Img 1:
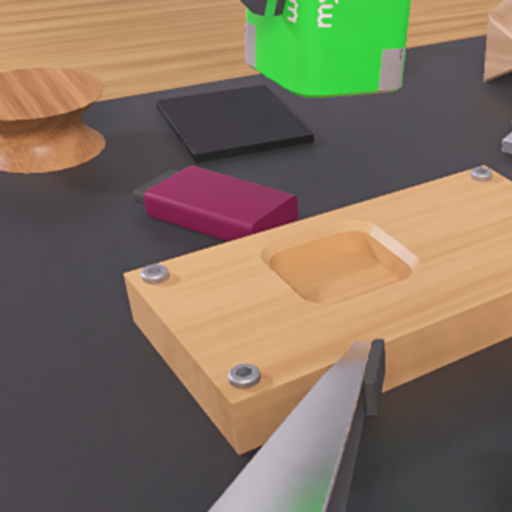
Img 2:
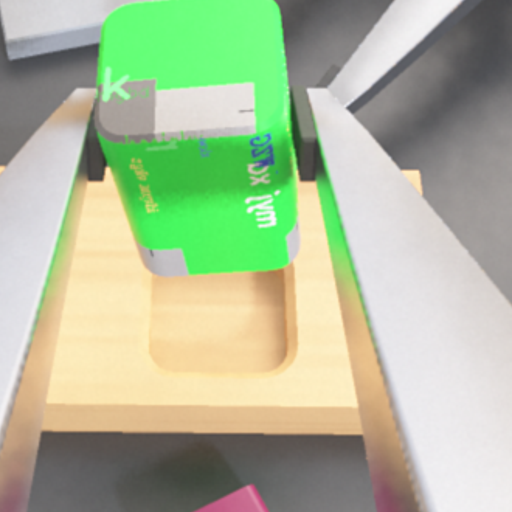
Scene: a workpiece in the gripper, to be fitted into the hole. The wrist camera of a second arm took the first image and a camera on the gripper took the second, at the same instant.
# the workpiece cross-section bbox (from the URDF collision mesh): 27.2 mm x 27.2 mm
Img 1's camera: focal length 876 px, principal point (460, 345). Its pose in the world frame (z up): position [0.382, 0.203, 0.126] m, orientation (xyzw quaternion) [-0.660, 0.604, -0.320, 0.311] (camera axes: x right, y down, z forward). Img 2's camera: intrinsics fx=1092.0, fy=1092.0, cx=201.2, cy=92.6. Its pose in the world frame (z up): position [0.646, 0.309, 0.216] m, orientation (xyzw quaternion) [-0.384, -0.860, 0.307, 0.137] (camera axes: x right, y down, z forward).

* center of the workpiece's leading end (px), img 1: (323, 76)
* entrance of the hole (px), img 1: (340, 258)
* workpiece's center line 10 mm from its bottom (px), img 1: (326, 28)
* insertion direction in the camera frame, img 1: [-0.05, 0.80, 0.60]
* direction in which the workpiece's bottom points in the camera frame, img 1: [-0.15, 0.84, 0.53]
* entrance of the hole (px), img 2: (218, 304)
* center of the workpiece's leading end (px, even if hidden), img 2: (219, 206)
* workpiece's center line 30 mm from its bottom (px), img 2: (196, 98)
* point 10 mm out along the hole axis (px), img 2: (218, 280)
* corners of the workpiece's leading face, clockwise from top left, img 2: (149, 152), (289, 141), (297, 266), (144, 276)
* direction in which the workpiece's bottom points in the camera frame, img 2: [0.13, 0.63, 0.77]
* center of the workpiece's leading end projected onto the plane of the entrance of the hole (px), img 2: (217, 325)
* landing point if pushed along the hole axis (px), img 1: (331, 250)
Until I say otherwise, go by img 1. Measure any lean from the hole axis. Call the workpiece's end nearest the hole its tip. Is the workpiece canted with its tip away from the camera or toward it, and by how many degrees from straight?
Tip toward the camera, 4°
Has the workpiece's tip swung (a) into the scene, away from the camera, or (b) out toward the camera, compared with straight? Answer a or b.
b
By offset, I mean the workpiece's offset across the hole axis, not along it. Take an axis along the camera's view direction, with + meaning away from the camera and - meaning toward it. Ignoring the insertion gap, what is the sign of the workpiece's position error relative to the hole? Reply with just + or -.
+
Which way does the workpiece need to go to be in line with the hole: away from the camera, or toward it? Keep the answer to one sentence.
It needs to go toward the camera.
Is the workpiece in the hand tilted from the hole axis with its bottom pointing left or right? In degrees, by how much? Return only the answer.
left, 6°
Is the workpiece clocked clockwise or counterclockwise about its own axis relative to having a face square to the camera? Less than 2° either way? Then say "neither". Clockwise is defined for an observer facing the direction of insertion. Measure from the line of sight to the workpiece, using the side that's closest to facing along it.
counterclockwise
